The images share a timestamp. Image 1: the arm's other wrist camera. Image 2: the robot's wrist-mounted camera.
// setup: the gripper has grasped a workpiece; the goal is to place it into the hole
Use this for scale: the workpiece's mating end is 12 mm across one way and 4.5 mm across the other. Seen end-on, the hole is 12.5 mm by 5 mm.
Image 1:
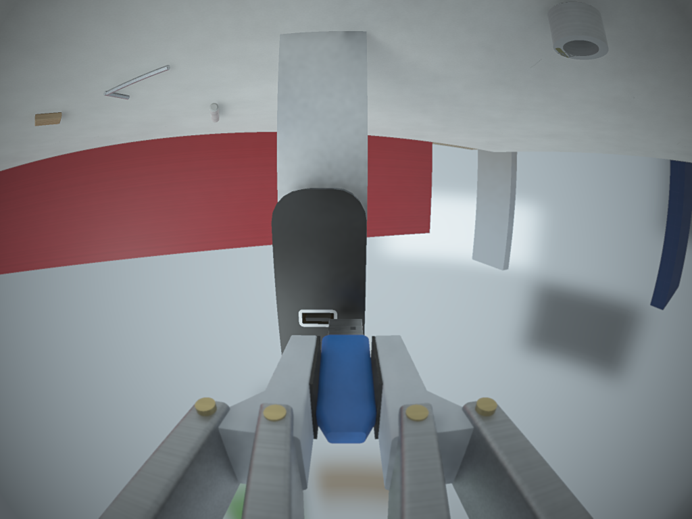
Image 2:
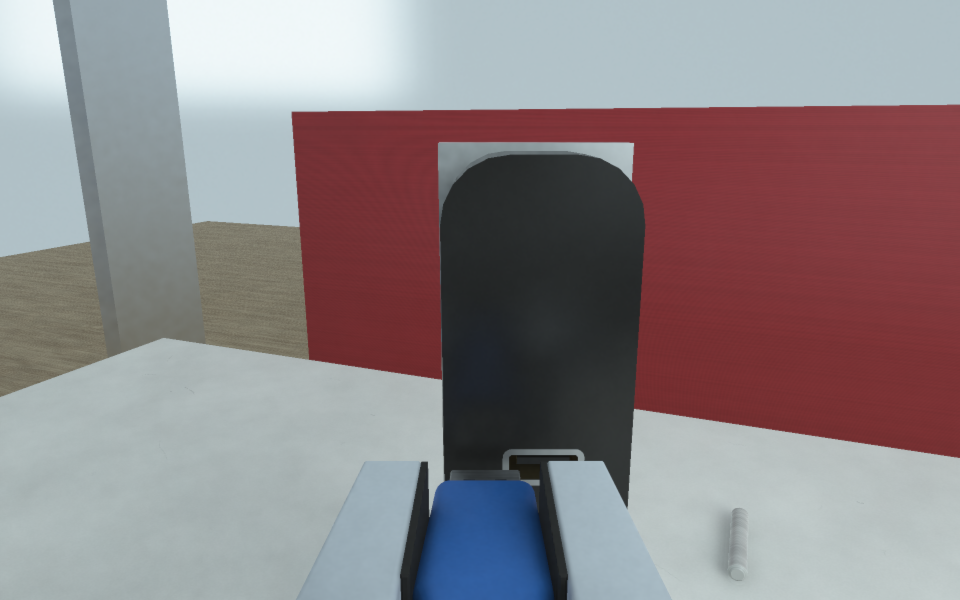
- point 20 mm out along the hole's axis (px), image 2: [554, 534]
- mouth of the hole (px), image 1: [317, 318]
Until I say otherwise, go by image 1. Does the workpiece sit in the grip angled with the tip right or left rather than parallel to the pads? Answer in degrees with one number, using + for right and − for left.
-0.4
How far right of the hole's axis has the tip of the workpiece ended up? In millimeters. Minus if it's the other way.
+10.5
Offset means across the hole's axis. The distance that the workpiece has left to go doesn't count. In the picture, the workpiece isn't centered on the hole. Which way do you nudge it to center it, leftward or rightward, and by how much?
Leftward, 10.5 mm
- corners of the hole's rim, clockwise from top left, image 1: [301, 312], [334, 312], [334, 324], [302, 323]
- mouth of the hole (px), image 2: [543, 467]
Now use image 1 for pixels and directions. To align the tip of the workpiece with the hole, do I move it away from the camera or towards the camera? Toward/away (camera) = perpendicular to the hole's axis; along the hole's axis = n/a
away
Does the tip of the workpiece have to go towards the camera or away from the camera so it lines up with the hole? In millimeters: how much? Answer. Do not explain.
away, 1.4 mm
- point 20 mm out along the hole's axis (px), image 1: [312, 344]
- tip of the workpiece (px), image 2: [485, 482]
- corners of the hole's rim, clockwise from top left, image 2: [509, 454], [578, 454], [577, 479], [508, 479]
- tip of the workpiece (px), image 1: [345, 323]
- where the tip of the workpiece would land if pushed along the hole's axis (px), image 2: [485, 468]
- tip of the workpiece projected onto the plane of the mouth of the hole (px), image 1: [345, 318]
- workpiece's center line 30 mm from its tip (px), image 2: [484, 565]
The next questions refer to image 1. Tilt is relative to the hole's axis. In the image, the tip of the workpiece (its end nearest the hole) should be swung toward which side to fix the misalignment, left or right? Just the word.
right
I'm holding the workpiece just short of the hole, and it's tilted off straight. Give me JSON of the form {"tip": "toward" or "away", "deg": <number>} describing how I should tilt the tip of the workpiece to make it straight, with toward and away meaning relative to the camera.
{"tip": "away", "deg": 10.6}
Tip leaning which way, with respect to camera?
Toward the camera.
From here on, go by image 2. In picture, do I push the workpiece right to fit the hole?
Yes
